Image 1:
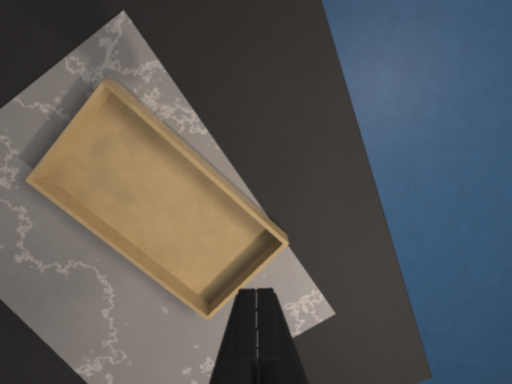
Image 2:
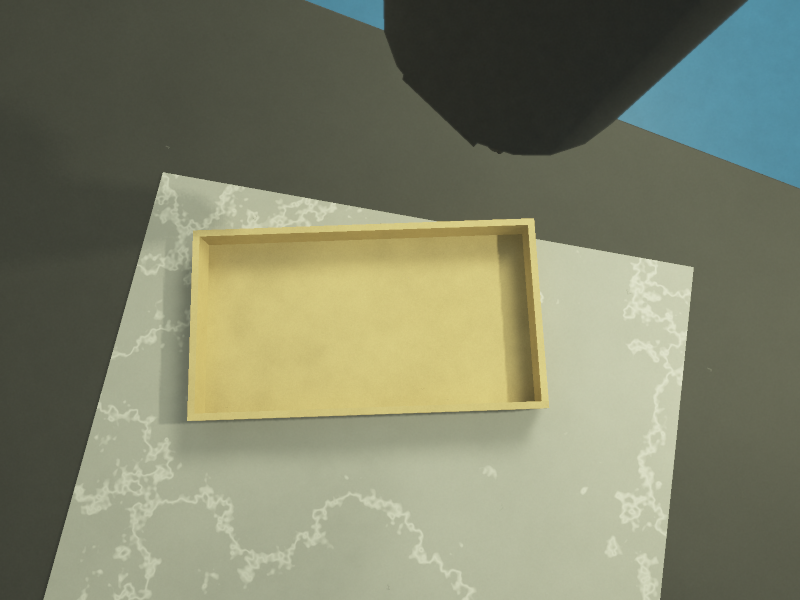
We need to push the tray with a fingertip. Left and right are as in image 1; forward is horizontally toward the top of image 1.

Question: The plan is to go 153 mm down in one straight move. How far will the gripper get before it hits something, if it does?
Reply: About 128 mm
